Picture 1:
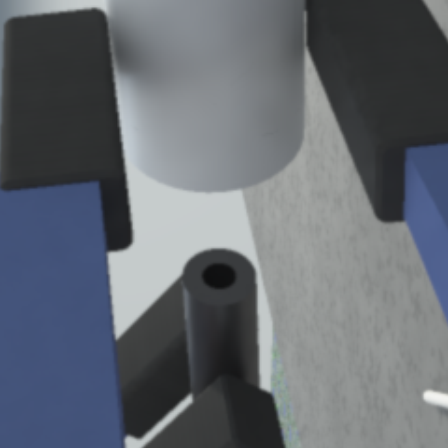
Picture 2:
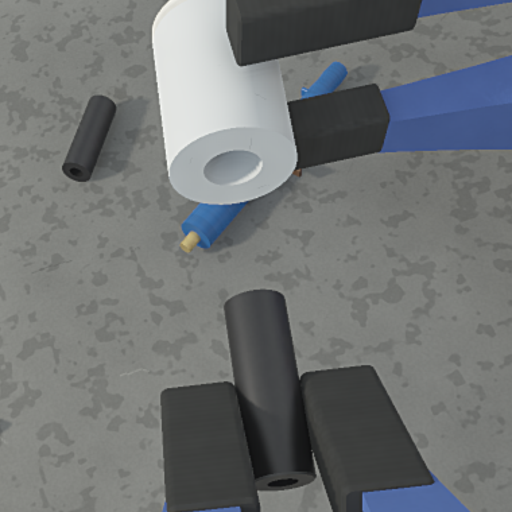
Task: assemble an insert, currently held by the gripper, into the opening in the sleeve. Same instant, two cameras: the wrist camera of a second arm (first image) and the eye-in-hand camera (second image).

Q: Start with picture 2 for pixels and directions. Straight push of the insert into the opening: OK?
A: Yes. It's lined up and straight, so push it straight in.
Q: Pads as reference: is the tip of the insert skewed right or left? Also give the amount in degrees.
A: 0.0 degrees
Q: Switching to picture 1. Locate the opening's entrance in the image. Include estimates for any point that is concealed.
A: (210, 127)
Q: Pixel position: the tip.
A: (219, 275)
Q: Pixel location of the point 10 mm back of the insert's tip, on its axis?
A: (222, 327)
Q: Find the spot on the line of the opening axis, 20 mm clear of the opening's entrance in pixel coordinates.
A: (217, 248)
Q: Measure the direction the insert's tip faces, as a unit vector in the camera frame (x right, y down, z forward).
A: [-0.12, -0.83, -0.54]
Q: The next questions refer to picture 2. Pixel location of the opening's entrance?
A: (232, 168)
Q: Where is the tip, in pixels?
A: (254, 303)
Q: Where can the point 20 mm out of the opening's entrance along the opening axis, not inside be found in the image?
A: (249, 274)
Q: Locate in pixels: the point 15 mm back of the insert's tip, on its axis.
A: (268, 395)
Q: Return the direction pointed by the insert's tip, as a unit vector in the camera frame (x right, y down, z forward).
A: [-0.09, -0.91, 0.41]
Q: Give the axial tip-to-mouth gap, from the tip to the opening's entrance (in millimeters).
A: 25.1
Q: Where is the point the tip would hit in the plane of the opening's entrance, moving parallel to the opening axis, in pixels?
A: (232, 168)
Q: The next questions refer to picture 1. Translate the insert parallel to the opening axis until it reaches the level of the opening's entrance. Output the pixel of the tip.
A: (210, 127)
